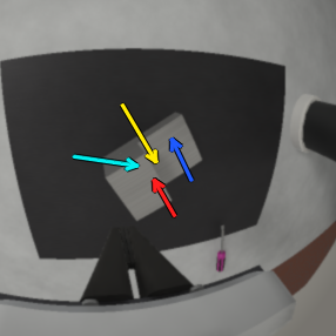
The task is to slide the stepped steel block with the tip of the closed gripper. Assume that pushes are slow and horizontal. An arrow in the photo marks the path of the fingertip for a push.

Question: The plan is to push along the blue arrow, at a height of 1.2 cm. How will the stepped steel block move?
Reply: It slides, and turns counterclockwise by about 40° (seen from above).
